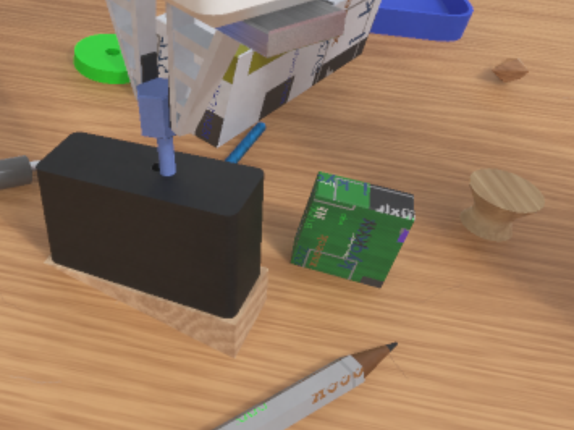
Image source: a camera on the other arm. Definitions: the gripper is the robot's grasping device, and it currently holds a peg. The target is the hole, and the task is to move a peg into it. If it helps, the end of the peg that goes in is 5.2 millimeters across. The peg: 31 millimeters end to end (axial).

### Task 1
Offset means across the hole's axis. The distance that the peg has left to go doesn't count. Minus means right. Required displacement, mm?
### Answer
2.4 mm
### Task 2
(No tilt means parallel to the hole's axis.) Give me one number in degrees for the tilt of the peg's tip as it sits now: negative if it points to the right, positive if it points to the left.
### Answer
-2°
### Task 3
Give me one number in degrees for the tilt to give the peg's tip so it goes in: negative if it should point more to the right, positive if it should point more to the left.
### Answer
+2°
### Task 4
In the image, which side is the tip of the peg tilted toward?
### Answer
Right
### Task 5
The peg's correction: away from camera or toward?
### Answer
Away from the camera.
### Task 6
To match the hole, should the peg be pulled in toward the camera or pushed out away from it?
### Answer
Pushed out
